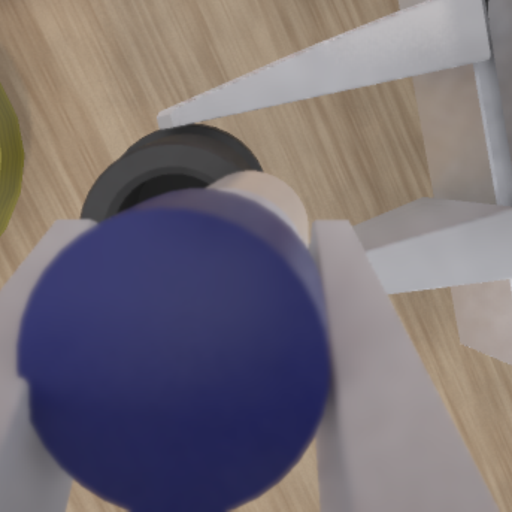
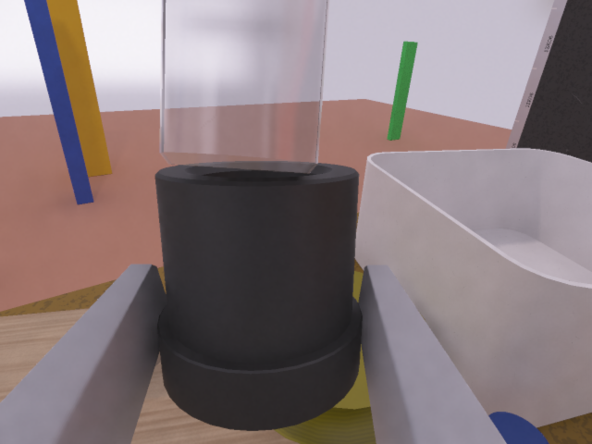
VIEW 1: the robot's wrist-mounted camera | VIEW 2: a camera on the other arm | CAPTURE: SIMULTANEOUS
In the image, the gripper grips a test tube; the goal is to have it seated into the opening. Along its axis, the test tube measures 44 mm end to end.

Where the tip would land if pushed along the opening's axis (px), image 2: [241, 178]
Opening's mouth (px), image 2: [259, 168]
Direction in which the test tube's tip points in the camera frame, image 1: [0.07, -0.06, 1.00]

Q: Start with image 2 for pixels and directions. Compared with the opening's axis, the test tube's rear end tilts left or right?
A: Right

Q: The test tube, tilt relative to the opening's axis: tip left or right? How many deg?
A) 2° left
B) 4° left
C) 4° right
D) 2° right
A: B
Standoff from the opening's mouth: 1 mm
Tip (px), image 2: [241, 169]

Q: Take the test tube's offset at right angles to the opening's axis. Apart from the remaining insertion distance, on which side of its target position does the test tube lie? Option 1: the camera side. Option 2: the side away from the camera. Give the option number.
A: 1

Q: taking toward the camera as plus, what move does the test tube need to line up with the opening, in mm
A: -11 mm

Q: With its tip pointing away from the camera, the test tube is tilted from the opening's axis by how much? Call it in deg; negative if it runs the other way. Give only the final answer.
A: -6

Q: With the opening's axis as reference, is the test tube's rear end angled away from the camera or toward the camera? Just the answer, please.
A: Away
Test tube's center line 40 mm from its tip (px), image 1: [185, 339]
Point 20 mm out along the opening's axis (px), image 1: [150, 282]
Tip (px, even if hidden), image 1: [251, 227]
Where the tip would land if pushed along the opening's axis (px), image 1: [251, 225]
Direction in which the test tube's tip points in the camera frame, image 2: [-0.06, 0.99, 0.14]
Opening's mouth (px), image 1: [174, 236]
